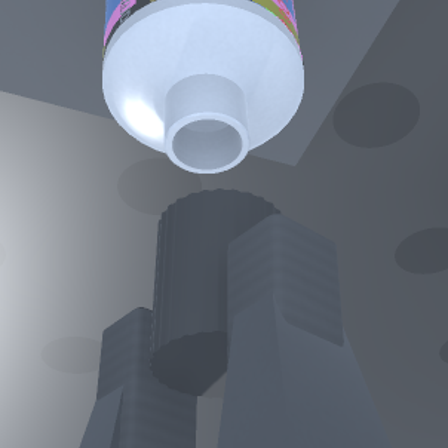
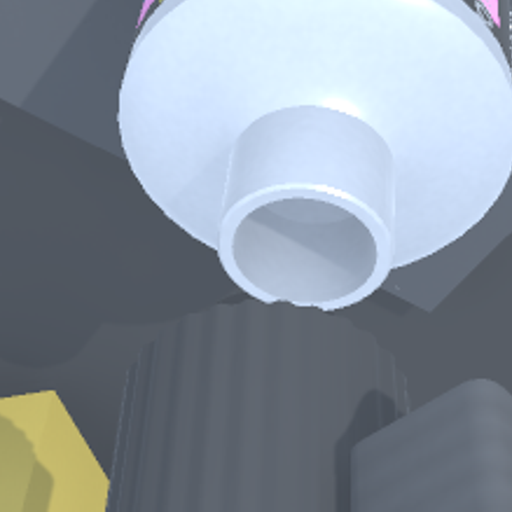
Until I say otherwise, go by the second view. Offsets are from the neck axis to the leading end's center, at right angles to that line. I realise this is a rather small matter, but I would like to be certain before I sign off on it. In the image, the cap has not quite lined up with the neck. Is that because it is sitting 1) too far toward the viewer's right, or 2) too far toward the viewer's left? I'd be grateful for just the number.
2
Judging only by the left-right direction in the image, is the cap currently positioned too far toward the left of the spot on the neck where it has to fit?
Yes
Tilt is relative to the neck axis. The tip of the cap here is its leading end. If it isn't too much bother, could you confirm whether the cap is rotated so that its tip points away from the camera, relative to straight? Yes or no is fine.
Yes
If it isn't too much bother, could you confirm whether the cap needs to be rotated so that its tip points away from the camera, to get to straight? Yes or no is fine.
No
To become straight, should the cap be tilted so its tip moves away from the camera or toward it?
It should be tilted so its tip moves toward the camera.
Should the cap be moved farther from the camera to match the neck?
Yes
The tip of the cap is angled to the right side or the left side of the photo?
It is angled to the left side.
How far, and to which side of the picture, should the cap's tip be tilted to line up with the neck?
3.4° to the right
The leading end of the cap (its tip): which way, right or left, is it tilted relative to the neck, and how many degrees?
Left, 3.4°
